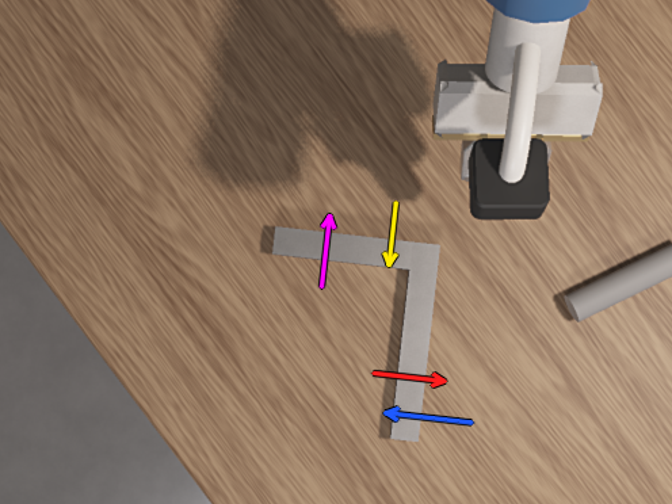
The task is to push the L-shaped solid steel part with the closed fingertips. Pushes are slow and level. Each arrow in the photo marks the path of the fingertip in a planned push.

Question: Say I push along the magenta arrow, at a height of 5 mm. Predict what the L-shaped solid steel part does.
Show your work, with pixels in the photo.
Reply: The push goes from (321, 286) to (329, 216).
In the photo, it goes mostly up.
The center of mass is at (384, 303).
The push's line passes left of the center of mass.
Pushing up, left of the center of mass, turns it clockwise.
Answer: It slides, and turns clockwise by about 25° (seen from above).
